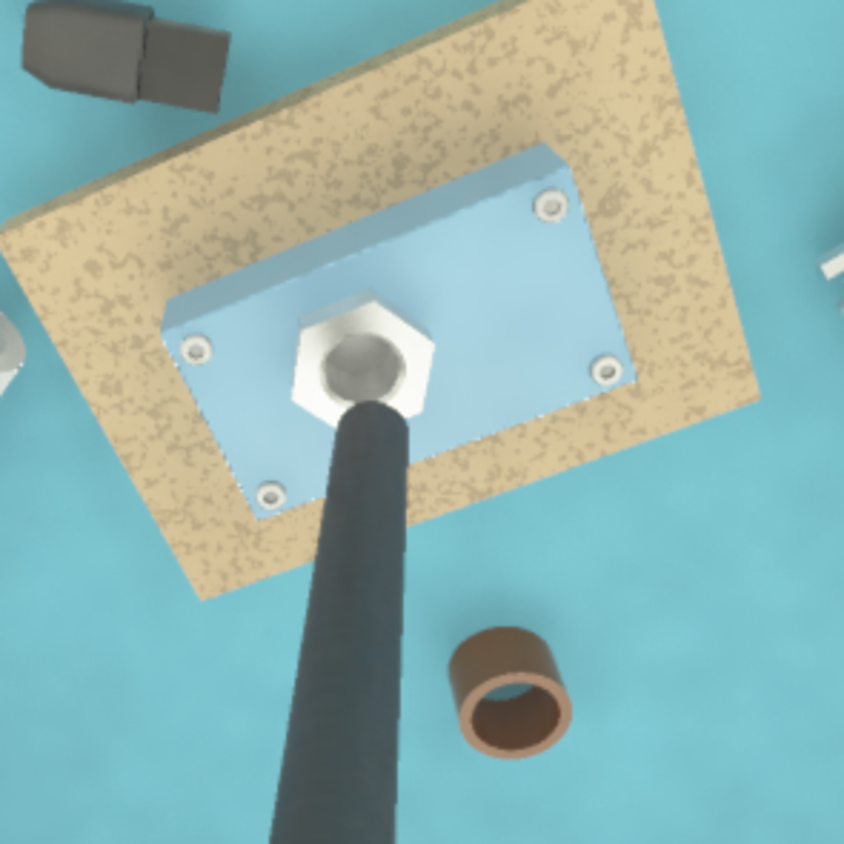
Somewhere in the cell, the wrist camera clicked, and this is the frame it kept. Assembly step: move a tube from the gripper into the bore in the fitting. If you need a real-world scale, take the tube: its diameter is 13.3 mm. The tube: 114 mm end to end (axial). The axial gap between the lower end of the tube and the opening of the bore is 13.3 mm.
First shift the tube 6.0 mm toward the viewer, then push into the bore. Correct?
No. Tilt the tube's tail end 8.4 degrees to the right, pivoting on its tip. Then make that move, and push it straight in.

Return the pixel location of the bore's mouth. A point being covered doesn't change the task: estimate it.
x=362, y=372

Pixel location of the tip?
x=372, y=433

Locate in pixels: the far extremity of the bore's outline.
x=369, y=405

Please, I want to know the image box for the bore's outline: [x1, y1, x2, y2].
[324, 337, 400, 405]

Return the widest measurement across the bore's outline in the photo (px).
77

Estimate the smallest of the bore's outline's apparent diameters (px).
68

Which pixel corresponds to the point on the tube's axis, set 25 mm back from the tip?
x=364, y=509

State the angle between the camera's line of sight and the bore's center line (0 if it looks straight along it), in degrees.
26.2

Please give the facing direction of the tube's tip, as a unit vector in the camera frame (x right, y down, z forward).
[0.15, -0.43, 0.89]

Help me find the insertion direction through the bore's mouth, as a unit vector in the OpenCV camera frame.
[0.00, -0.42, 0.91]

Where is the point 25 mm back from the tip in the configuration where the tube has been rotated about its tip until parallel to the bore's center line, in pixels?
x=387, y=508

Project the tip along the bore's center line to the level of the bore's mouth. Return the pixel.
x=365, y=399
